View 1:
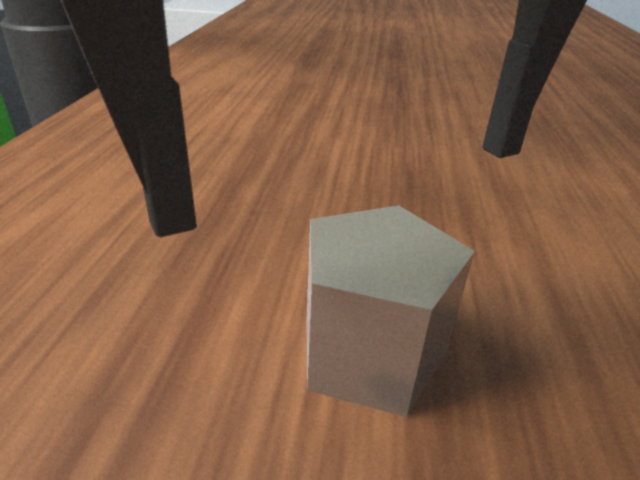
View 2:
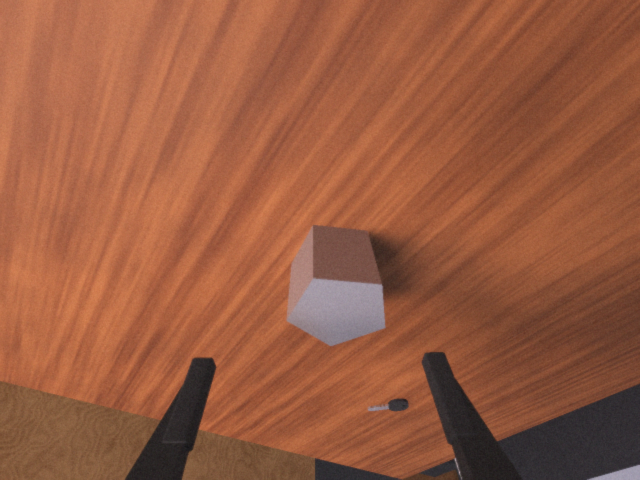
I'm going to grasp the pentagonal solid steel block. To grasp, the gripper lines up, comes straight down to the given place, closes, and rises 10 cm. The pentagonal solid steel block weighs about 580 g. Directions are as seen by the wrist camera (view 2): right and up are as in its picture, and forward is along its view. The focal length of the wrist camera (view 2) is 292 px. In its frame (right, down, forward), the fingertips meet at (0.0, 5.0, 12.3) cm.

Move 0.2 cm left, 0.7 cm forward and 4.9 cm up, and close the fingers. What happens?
The fingers miss it, and close on air.

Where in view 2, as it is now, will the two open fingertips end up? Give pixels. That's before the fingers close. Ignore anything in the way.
(217, 244) and (412, 240)

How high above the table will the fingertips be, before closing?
3.3 cm
